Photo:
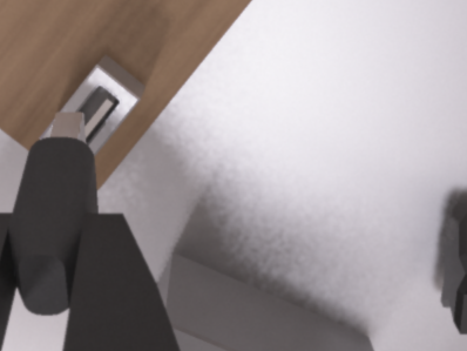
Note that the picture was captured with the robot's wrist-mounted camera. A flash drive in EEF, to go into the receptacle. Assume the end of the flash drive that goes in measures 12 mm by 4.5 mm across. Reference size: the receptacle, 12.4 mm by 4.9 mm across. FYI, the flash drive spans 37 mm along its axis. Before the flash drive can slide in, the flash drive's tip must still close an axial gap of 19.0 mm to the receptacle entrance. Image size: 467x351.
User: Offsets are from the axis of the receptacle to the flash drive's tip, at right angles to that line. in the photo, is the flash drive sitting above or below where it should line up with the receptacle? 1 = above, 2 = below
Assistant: 2

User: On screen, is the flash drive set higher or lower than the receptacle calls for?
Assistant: lower

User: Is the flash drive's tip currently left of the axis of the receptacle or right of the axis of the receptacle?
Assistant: Left

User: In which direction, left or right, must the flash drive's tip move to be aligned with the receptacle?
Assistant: Right

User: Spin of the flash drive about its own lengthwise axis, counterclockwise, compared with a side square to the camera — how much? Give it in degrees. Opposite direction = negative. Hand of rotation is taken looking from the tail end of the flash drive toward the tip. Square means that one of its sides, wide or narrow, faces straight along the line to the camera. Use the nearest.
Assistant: 14

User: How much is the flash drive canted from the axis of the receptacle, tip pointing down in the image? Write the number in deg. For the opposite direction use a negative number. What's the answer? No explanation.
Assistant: -19

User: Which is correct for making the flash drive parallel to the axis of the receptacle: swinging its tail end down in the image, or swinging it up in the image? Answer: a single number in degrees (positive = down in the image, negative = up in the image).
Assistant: -19

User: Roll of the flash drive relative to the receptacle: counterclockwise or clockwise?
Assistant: Counterclockwise

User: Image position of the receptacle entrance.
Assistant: (89, 119)

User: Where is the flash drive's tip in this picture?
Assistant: (72, 144)

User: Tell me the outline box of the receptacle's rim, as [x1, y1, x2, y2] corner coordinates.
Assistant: [58, 84, 121, 153]

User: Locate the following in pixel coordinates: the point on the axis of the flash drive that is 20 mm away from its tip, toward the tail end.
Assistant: (58, 212)

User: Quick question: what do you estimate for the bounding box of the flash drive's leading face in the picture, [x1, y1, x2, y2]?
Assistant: [55, 111, 88, 175]

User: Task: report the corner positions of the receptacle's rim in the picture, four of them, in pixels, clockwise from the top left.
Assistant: (99, 84), (121, 101), (79, 153), (58, 136)

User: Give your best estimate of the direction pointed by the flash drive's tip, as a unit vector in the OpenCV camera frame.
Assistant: [-0.02, -0.59, 0.81]

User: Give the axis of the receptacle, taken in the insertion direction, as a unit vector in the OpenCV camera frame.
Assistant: [-0.01, -0.30, 0.95]

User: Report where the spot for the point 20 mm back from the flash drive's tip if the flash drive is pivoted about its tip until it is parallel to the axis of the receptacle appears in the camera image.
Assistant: (54, 171)

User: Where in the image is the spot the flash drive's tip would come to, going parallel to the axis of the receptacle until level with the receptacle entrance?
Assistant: (86, 123)

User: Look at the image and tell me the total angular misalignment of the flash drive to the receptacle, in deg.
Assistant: 19
